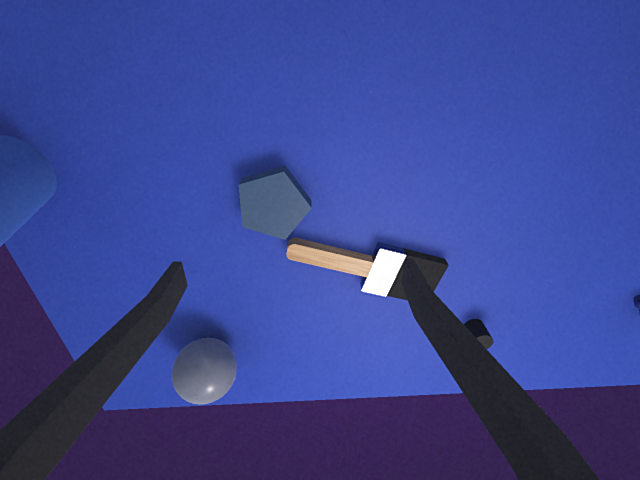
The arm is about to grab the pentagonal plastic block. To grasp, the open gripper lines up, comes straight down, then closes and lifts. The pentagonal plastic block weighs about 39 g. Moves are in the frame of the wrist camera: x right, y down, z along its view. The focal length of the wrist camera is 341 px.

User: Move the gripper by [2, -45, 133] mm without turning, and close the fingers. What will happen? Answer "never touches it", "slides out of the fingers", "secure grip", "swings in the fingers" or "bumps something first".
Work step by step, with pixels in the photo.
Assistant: Open fingertips: [247, 207] and [367, 205]
Their height above the table: 8 mm
Way in: a finger hits the pentagonal plastic block at [240, 202].
Answer: bumps something first
